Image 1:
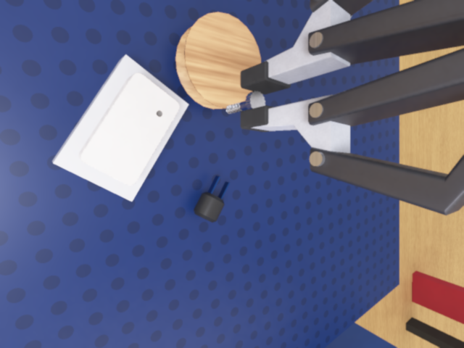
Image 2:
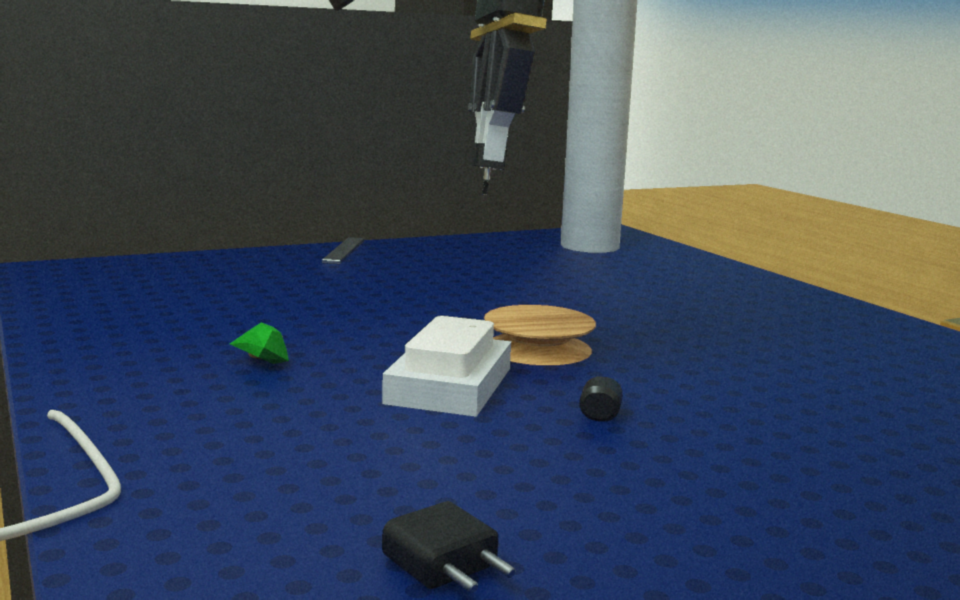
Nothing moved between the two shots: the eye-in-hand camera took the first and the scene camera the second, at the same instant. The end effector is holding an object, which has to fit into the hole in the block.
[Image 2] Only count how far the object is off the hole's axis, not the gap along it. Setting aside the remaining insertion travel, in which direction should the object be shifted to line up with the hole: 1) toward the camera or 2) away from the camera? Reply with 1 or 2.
2
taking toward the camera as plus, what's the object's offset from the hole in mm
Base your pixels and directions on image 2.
+3.2 mm
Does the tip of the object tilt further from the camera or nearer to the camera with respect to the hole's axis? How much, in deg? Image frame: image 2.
7.6° nearer
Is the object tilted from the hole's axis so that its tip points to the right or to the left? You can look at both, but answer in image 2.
Left
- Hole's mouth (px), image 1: (159, 113)
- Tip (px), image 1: (229, 109)
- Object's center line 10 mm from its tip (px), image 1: (243, 105)
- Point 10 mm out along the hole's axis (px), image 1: (164, 112)
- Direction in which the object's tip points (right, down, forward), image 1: [-0.66, 0.00, 0.75]
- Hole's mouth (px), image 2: (472, 326)
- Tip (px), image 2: (484, 194)
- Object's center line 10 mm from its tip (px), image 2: (486, 178)
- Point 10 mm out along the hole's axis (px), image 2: (473, 311)
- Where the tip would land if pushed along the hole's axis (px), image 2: (478, 328)
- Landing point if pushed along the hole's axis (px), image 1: (163, 119)
